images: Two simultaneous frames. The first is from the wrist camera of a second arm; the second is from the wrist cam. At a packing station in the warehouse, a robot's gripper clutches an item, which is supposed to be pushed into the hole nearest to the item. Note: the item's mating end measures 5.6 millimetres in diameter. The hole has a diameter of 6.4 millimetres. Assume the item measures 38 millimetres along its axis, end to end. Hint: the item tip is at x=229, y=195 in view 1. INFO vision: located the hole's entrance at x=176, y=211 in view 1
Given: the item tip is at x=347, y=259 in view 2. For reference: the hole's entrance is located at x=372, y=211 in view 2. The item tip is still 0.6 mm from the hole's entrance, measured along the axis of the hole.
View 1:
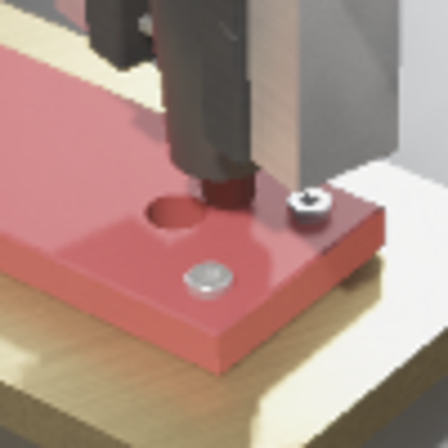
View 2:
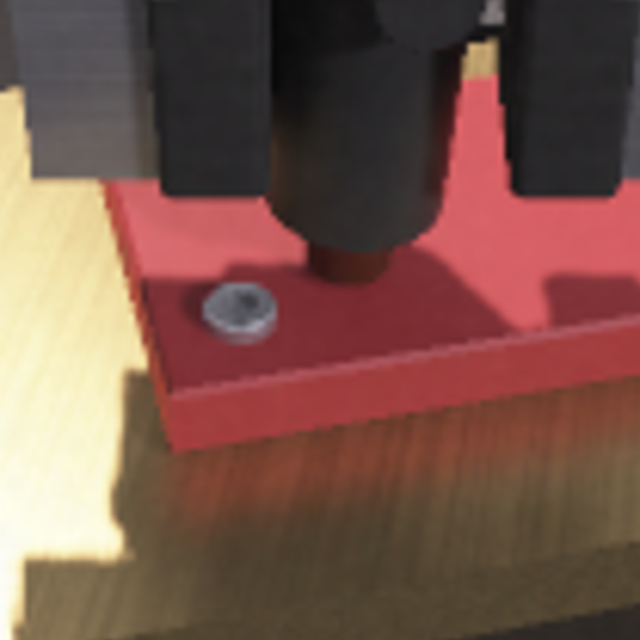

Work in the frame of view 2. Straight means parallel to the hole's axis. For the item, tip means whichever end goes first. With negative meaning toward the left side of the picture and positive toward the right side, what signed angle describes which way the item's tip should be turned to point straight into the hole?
+2°
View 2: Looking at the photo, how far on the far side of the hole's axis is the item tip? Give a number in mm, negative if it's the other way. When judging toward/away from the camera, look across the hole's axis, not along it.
-5.4
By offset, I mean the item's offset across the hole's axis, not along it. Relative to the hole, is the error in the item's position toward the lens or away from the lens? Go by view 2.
Toward the lens
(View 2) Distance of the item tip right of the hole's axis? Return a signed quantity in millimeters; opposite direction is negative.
-1.5
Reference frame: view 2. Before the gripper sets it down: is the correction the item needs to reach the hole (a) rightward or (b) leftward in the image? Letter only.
a
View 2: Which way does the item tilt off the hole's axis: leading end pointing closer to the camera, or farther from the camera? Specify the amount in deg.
1 degree closer
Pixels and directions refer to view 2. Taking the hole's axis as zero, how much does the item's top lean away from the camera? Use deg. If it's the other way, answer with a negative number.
1
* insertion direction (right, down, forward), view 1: [-0.01, 0.78, 0.63]
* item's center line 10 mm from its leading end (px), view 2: x=359, y=134
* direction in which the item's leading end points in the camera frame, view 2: [-0.07, 0.78, 0.62]
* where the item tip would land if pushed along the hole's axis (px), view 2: x=346, y=265
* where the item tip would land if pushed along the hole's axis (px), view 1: x=229, y=200
